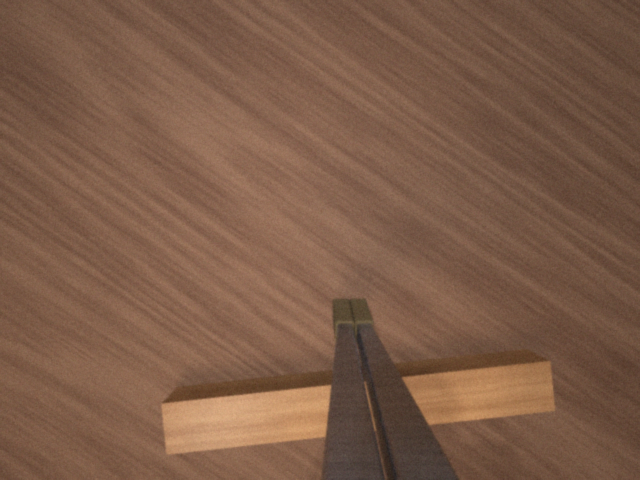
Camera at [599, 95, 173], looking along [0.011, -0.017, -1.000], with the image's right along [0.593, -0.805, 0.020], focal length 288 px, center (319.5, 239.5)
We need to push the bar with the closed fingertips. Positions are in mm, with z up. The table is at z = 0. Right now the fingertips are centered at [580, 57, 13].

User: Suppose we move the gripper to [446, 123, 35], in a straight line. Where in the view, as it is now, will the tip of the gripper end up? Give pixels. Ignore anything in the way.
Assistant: [73, 465]

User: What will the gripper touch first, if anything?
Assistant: Nothing

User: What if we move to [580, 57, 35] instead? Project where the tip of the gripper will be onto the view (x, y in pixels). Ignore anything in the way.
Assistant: [354, 319]

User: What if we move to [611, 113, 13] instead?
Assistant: [301, 204]
